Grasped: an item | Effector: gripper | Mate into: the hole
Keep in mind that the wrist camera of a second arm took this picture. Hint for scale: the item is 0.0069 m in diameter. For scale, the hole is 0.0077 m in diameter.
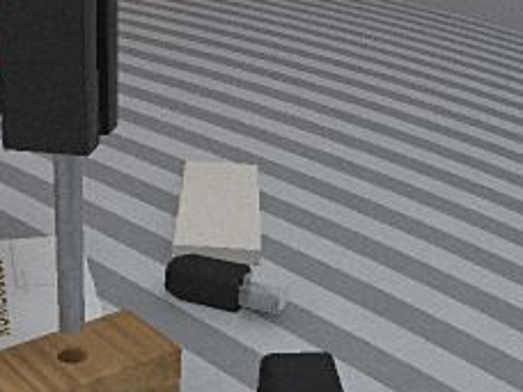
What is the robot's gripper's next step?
It's lined up and straight, so push it straight in.
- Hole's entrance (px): [71, 354]
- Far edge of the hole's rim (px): [71, 347]
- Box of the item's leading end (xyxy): [58, 321, 84, 334]
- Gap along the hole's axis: 8.4 mm
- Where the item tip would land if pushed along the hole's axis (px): [72, 354]
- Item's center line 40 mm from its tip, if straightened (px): [67, 185]
